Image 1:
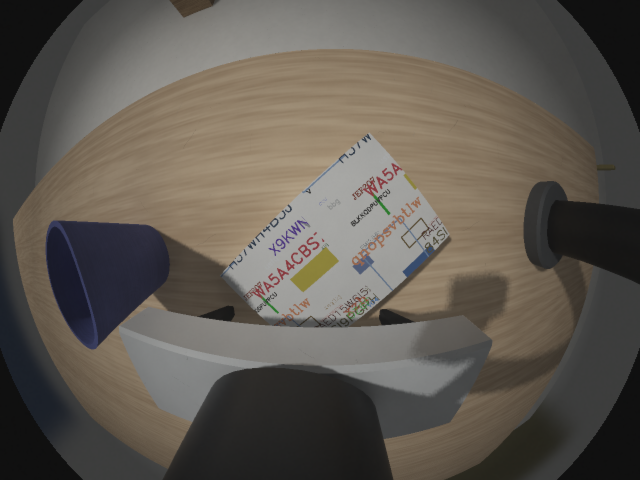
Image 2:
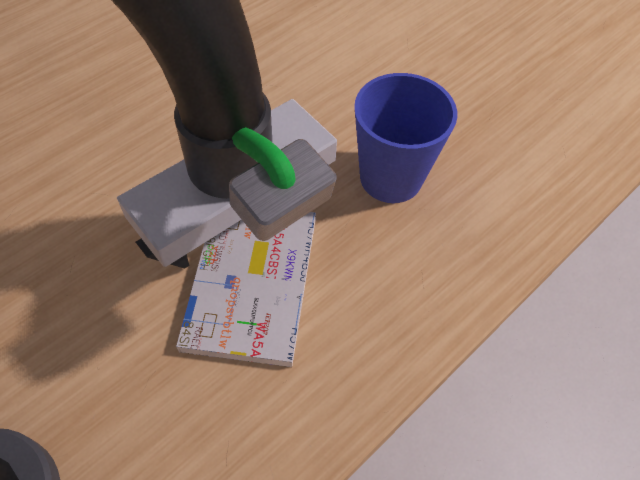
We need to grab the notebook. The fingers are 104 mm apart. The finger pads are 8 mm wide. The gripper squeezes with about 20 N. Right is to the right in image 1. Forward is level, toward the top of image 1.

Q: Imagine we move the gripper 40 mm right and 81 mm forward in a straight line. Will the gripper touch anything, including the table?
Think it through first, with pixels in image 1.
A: Path of the gripper's tip: [305, 314] to [368, 193]
Height above the table: 5 mm to 5 mm
After 15 mm, a finger hits the notebook at [236, 292].
Answer: Yes.
